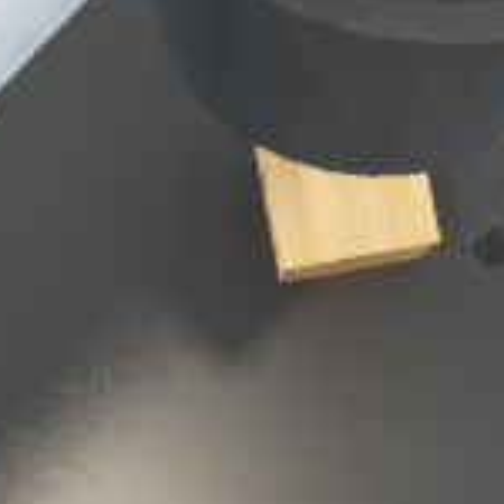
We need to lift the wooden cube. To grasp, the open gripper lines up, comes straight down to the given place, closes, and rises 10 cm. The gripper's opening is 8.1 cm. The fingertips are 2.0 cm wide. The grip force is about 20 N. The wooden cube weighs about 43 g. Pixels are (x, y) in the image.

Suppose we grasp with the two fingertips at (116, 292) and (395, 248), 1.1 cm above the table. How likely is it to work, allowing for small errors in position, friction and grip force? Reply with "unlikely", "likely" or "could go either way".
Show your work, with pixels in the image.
Way in: a finger hits the wooden cube at (411, 246).
Answer: unlikely
